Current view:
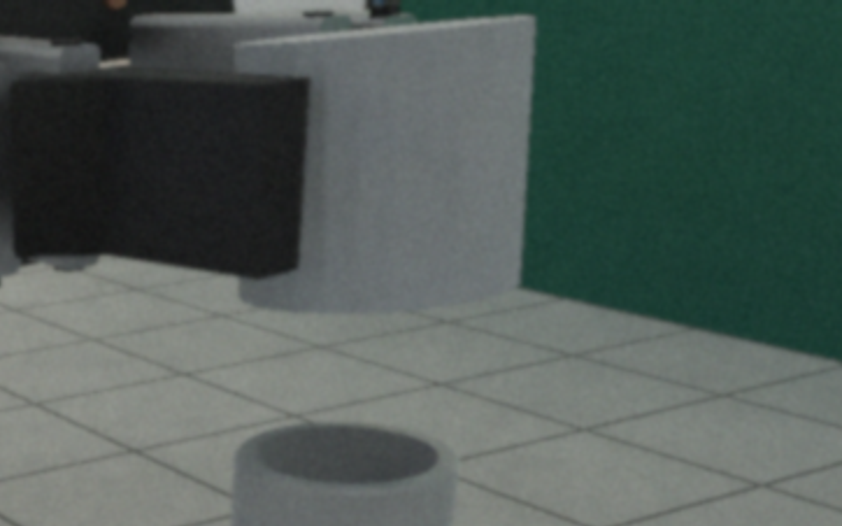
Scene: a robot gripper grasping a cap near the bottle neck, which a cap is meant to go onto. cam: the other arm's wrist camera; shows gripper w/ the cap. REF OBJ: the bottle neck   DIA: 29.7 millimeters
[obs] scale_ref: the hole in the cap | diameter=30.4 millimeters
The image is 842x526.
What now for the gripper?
Swing the cap's back end 3° right and 3° towards the camera, pivoting on its leading end. Move the cap 2.2 mm left and 4.1 mm towards the camera. Then guide it straight on.
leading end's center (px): x=375, y=288
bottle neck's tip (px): x=345, y=453
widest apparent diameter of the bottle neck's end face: 216 px
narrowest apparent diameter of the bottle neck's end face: 67 px
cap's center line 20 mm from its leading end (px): x=379, y=125
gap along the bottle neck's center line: 21.2 mm
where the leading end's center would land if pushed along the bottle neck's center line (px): x=362, y=444
